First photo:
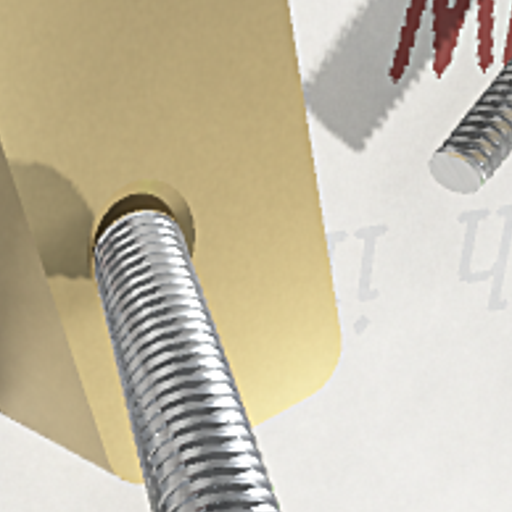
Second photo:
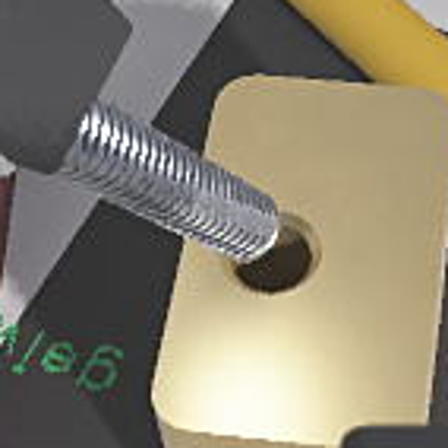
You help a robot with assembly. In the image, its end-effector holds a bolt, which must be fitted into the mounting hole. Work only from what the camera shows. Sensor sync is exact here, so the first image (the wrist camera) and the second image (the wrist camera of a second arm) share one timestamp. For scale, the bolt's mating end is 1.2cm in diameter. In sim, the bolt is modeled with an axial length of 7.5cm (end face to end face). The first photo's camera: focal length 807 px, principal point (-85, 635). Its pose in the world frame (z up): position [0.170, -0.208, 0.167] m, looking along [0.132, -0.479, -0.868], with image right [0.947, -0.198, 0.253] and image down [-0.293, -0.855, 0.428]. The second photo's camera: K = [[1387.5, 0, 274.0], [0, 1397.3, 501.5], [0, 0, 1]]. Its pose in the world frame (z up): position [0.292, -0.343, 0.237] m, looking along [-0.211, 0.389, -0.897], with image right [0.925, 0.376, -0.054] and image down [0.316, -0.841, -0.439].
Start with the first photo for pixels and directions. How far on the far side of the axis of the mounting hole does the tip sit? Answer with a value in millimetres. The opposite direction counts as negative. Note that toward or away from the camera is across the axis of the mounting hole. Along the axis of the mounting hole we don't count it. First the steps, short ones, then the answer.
The first photo: tip at (136, 251), mounting hole at (141, 246)
The second photo: tip at (249, 227), mounting hole at (270, 251)
Let g be the gap along the axis, d the offset away from the first photo's camera, and s the offset downward in the first photo
s ≈ 0.6 mm
In the first photo it looks -0.6 mm out along the axis: 0.48 g + 0.88 d = -0.6
In the second photo it looks 4.2 mm out along the axis: 0.59 g - 0.51 d - 0.62 s = 4.2
Solving: g = 4.9 mm, d = -3.3 mm
Answer: -3.3
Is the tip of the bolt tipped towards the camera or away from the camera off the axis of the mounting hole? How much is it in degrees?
away, 13°
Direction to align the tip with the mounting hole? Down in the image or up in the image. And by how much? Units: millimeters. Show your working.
Tip at (136, 251), mounting hole at (141, 246)
Gap along the axis ≈ 4.8 mm
Pushed straight in, it lands at (119, 250)
Its miss has a component of 4.7 px down in the image
Scale that way ≈ 7.95 px/mm
Offset = 4.7 / 7.95 = 0.6 mm
Answer: up, 0.6 mm
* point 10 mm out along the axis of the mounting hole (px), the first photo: (180, 247)
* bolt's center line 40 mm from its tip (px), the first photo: (198, 459)
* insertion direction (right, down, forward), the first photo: [-0.25, -0.43, 0.87]
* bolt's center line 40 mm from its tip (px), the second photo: (98, 146)
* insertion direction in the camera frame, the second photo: [0.05, 0.44, 0.90]
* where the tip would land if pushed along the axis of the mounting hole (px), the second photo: (251, 245)
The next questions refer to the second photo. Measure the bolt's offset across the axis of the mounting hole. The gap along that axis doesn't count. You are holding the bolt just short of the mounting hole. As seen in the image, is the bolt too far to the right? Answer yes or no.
No
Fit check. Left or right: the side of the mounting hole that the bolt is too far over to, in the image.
Left
